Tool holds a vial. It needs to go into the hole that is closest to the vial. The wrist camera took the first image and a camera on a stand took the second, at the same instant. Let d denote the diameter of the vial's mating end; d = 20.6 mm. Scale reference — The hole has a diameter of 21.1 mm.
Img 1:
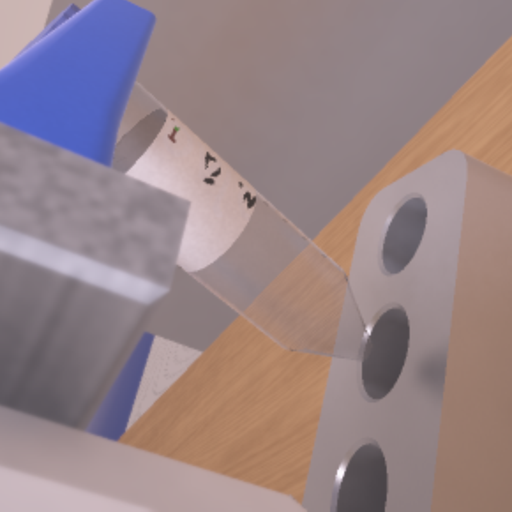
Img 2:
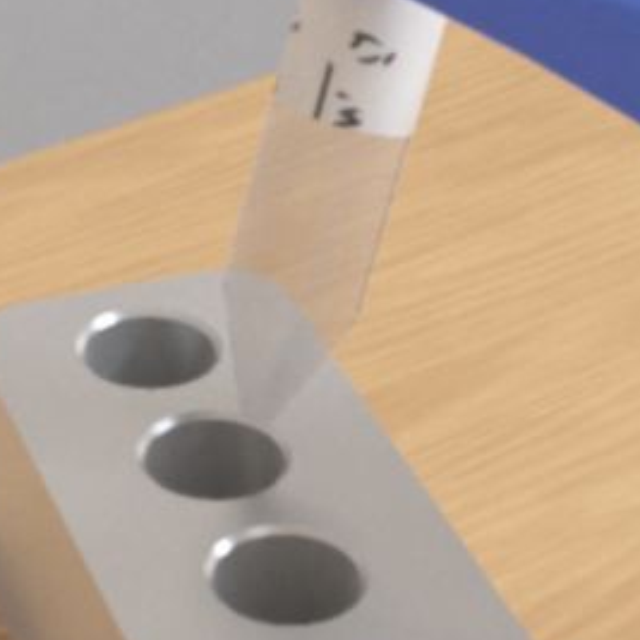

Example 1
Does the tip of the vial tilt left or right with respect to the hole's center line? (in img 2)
Left

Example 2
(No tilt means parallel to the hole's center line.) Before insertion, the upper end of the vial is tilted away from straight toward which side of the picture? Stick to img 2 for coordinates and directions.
Right

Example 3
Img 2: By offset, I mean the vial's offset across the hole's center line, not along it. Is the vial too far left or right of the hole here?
right

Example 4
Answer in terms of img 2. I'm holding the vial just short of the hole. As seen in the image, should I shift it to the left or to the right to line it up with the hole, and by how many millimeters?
To the left, 6.2 mm

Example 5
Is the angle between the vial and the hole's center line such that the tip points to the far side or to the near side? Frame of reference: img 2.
Near side

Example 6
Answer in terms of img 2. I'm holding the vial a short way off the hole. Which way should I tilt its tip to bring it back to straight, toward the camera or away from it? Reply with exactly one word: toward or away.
away

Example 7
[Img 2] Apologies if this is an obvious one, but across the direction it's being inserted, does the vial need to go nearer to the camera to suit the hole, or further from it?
further

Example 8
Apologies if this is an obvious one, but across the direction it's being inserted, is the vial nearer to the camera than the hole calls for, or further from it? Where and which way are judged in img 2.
nearer
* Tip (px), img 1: (363,350)
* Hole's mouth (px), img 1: (381,350)
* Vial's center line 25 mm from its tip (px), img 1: (290,288)
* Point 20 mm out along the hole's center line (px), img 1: (307,322)
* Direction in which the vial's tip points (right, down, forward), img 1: [0.65, 0.67, 0.37]
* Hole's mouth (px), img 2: (214,454)
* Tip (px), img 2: (257,415)
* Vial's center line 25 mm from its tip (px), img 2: (302,257)
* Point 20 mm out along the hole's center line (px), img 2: (217,341)
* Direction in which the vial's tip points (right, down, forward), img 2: [-0.24, 0.93, 0.27]
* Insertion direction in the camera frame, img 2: [0.00, 0.85, 0.53]
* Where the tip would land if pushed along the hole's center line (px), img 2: (255,458)
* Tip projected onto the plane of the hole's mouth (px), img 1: (392,361)

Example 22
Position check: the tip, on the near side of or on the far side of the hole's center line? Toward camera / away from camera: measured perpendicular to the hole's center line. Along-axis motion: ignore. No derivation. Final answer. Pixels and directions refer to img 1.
Near side

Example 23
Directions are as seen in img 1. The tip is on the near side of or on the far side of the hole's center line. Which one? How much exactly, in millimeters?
Near side, 6.1 mm
